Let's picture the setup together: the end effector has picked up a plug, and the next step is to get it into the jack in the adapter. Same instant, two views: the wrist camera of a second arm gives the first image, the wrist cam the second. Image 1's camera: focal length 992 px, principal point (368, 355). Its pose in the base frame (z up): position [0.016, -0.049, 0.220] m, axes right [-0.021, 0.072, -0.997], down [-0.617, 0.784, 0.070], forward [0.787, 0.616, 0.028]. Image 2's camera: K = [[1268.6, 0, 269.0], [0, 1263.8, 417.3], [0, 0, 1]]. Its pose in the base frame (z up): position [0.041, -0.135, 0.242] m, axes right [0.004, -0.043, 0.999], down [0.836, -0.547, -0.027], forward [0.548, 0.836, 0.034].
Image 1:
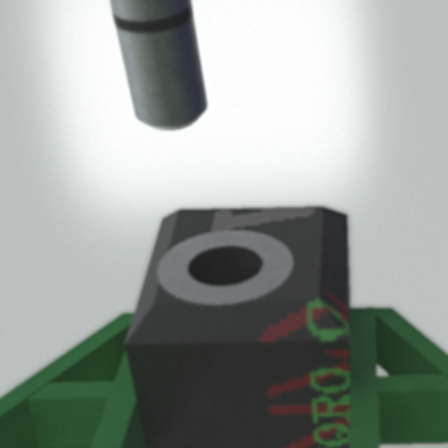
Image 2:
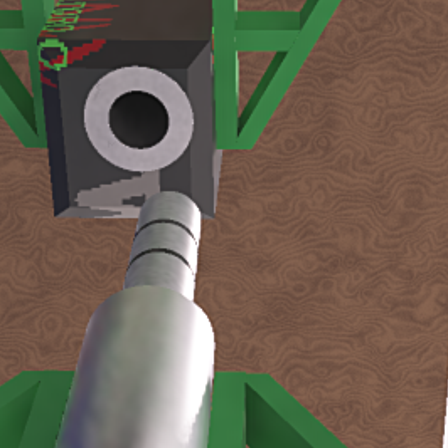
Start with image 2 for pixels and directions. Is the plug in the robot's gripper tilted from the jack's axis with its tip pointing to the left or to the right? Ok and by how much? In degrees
0°
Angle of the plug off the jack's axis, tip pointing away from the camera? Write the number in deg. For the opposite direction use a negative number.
+4
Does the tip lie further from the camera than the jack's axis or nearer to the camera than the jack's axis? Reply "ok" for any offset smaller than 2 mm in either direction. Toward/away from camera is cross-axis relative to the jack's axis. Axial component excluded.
Further
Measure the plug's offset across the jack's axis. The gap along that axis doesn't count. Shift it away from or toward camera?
Toward
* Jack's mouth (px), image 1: (225, 265)
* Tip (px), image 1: (173, 118)
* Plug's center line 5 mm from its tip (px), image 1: (162, 63)
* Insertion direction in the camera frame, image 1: [0.02, 0.79, 0.62]
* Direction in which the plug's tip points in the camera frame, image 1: [0.04, 0.74, 0.67]
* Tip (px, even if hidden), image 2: (170, 217)
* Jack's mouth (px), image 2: (138, 120)
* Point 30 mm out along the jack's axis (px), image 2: (104, 240)
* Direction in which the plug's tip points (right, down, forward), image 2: [-0.01, -0.49, 0.87]
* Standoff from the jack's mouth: 10.7 mm
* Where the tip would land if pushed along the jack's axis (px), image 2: (178, 177)
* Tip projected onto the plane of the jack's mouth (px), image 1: (189, 228)
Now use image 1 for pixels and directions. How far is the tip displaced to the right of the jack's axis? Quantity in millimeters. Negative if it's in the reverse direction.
-2.7
